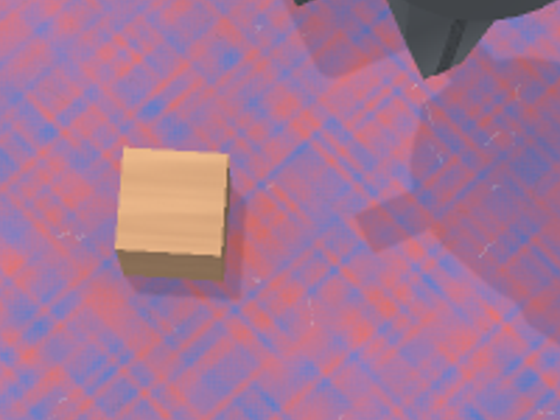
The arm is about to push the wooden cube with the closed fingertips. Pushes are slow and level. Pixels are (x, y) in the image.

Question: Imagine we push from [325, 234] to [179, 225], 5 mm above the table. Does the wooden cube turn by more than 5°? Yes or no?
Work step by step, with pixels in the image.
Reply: In the image, it goes mostly left.
The center of mass is at [174, 215]. Projected to the push's height, it's at [176, 225].
The push's line passes through the center of mass.
Pushing left, through the center of mass, slides it with almost no turn.
Answer: No
